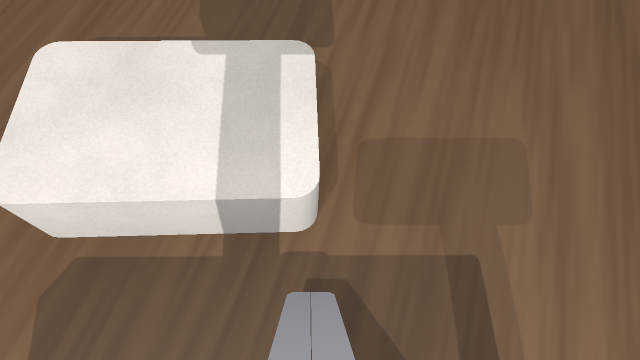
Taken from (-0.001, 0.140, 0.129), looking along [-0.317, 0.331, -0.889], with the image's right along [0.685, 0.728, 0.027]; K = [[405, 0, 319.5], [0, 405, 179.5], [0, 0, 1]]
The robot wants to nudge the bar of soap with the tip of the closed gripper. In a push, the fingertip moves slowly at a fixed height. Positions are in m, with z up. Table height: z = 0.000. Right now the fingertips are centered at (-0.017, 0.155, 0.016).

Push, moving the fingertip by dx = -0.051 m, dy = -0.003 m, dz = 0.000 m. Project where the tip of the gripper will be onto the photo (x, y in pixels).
(192, 179)

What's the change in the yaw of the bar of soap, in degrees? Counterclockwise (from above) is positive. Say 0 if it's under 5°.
0

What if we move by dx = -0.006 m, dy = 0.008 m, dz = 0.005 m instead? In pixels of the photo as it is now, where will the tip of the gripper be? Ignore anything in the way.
(317, 258)

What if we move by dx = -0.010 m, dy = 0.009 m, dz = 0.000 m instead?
(309, 248)

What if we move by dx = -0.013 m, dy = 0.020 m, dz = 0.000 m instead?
(331, 216)

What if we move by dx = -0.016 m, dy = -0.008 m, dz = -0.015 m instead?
(255, 285)
